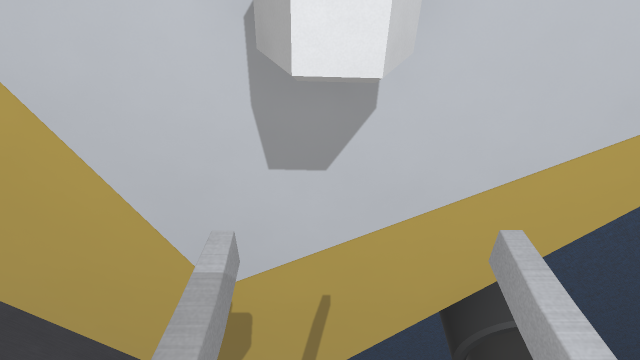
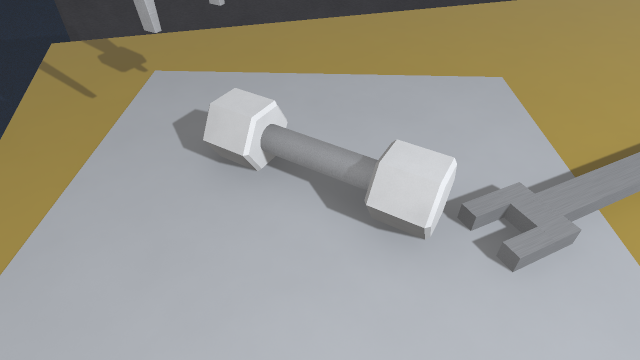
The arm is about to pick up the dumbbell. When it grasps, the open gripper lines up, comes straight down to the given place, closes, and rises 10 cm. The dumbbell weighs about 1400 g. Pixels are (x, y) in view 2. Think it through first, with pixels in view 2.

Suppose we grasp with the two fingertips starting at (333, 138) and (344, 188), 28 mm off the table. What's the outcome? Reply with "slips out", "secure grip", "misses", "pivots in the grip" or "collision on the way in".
Way in: clear.
The fingers overlap it by 10 mm from their tips.
They meet a corner or a slope.
That's too steep for friction to hold.
Answer: slips out
